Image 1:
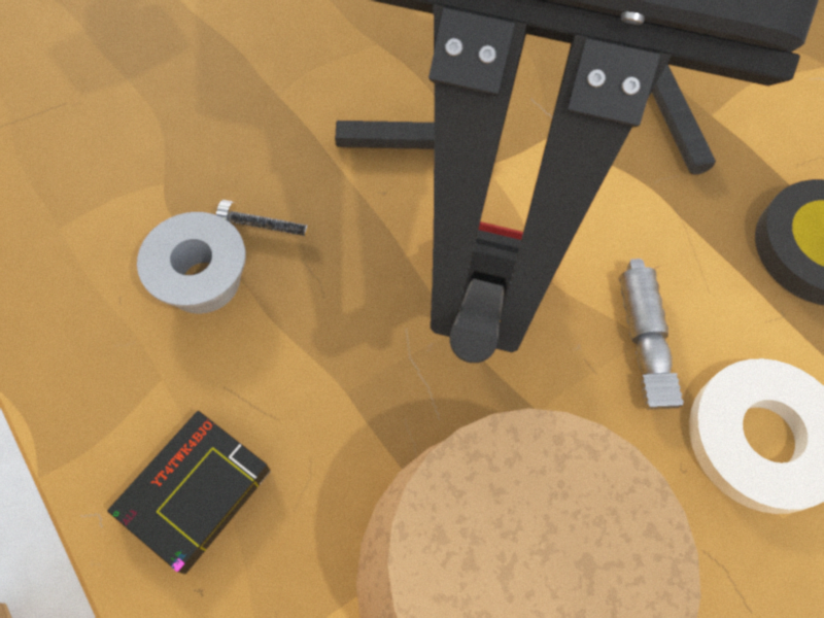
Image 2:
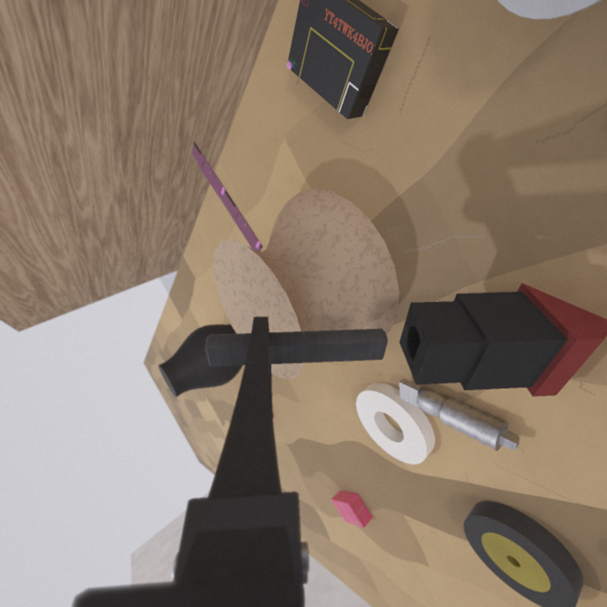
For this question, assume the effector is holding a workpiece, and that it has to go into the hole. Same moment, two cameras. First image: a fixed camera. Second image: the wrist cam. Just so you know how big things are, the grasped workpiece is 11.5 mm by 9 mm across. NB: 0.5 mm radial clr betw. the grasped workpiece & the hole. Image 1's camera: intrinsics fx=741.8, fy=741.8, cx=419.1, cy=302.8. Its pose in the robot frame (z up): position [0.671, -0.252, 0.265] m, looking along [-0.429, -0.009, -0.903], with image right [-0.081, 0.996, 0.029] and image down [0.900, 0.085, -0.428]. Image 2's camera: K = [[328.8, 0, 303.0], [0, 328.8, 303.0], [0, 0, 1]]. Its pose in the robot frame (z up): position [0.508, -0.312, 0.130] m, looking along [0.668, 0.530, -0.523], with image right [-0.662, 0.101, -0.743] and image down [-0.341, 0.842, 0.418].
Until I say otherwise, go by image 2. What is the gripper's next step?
It's lined up and straight, so guide it straight in.
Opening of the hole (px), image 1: (487, 285)
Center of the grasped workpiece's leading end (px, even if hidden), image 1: (485, 291)
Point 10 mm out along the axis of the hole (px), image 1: (485, 291)
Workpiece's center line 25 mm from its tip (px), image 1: (481, 308)
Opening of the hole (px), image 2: (412, 343)
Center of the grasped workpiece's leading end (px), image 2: (383, 344)
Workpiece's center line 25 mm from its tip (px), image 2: (315, 346)
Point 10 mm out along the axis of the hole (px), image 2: (385, 344)
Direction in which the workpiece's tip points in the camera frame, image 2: [1.00, -0.03, 0.06]
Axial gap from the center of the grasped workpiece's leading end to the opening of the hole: 1.07 cm
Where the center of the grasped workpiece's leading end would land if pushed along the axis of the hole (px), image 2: (412, 343)
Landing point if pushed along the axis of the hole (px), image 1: (487, 285)
